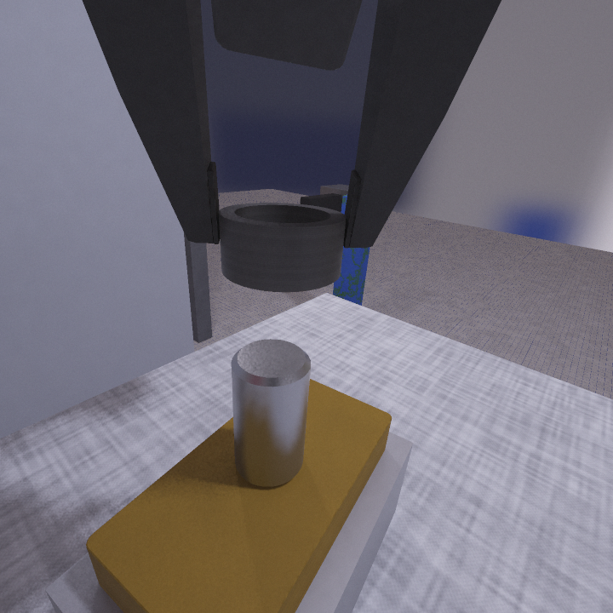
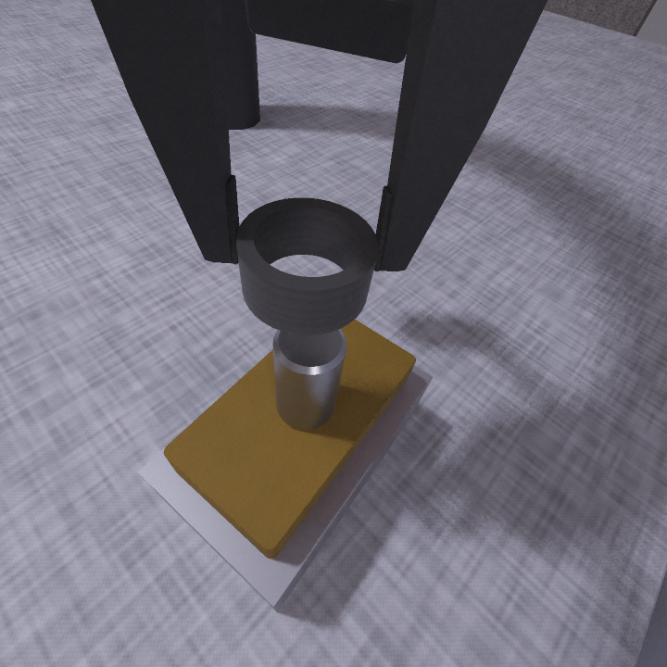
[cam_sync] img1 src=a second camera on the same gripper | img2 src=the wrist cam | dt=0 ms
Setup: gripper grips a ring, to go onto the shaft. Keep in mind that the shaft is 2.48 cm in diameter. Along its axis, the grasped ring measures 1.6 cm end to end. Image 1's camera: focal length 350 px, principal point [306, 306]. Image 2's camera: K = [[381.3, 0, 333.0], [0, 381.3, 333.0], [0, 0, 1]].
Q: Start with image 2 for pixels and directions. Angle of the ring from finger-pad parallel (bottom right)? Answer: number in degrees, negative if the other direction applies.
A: 0
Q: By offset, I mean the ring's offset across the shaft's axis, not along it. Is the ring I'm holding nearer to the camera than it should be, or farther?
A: It's nearer than it should be.
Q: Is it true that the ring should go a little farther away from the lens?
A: Yes
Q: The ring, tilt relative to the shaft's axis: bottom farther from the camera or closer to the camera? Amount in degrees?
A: 1° farther
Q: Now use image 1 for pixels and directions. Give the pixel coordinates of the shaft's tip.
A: [271, 356]
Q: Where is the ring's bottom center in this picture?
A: [281, 269]
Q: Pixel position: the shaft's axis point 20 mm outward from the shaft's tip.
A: [272, 298]
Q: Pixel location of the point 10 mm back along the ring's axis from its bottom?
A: [282, 235]
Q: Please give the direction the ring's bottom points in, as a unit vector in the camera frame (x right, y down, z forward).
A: [-0.05, 0.90, 0.42]
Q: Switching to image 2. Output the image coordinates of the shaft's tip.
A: [310, 339]
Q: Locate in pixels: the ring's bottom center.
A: [305, 286]
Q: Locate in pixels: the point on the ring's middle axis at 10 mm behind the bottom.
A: [307, 258]
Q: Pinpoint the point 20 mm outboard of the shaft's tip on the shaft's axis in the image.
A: [313, 298]
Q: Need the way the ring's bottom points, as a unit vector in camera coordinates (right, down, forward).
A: [-0.10, 0.61, 0.79]
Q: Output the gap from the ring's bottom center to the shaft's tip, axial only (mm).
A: 27.6
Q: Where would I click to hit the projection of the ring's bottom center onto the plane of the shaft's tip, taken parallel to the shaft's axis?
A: [302, 346]
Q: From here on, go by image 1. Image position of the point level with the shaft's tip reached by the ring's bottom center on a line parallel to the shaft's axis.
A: [279, 351]
